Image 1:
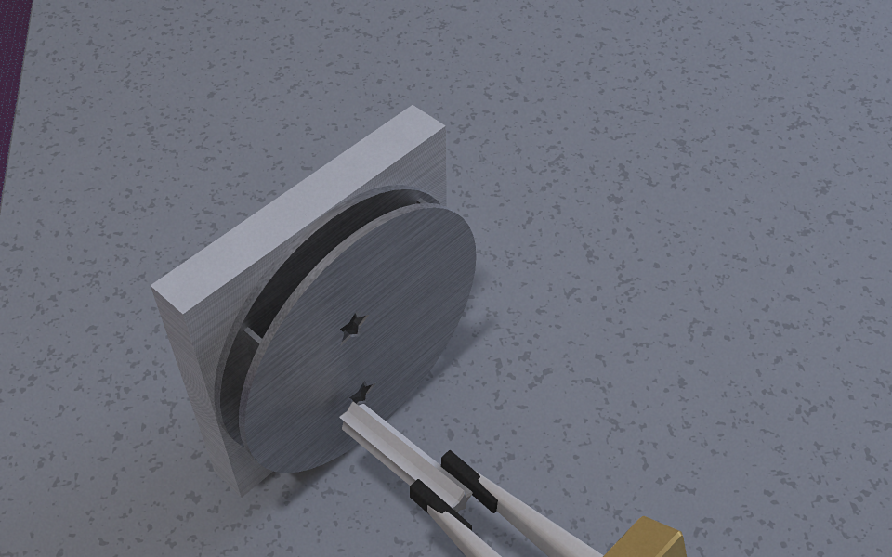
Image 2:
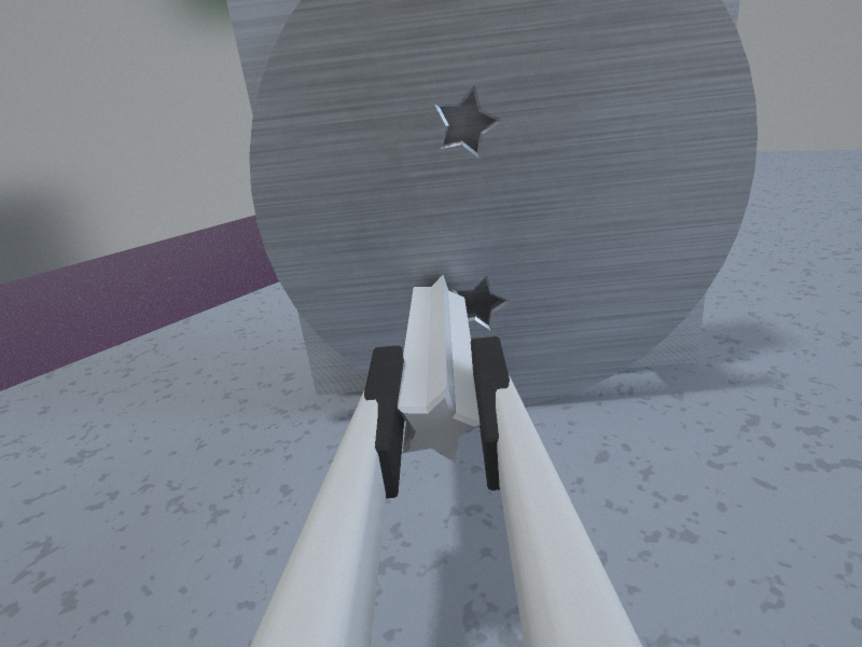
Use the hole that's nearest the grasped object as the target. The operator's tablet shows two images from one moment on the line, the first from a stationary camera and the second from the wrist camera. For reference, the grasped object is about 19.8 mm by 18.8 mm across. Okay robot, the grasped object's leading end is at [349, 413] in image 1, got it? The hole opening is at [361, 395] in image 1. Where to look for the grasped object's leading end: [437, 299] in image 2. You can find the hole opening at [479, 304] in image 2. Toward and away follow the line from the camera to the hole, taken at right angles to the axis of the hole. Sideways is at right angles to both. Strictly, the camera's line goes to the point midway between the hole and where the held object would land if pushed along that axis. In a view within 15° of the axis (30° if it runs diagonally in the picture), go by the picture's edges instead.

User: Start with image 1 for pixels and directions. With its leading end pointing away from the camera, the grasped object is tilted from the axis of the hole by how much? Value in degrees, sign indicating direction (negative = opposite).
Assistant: 3
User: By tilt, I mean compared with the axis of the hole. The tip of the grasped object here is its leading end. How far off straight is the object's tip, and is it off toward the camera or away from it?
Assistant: 3°, away from the camera
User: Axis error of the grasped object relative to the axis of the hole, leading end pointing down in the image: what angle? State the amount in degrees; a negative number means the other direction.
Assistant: 1
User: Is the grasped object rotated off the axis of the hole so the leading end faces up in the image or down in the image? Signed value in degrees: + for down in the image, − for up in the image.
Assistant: 1
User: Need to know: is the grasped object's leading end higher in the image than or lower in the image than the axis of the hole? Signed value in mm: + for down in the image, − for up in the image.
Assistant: 12.5
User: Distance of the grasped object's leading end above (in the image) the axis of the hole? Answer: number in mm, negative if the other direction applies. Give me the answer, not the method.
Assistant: -12.5
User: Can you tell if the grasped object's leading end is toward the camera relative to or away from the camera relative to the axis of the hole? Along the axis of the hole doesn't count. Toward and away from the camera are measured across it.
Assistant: Toward
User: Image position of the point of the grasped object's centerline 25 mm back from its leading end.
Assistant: [379, 437]
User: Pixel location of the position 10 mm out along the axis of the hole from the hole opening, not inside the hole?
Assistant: [372, 405]
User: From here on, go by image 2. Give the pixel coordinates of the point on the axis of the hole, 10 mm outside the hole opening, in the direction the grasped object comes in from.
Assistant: [481, 314]
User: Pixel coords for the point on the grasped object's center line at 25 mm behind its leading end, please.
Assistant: [437, 322]
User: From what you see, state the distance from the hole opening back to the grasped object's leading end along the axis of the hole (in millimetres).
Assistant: 8.0
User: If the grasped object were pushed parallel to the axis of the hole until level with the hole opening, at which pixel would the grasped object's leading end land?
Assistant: [437, 291]
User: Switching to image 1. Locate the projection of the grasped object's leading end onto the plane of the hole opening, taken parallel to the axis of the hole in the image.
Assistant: [340, 405]
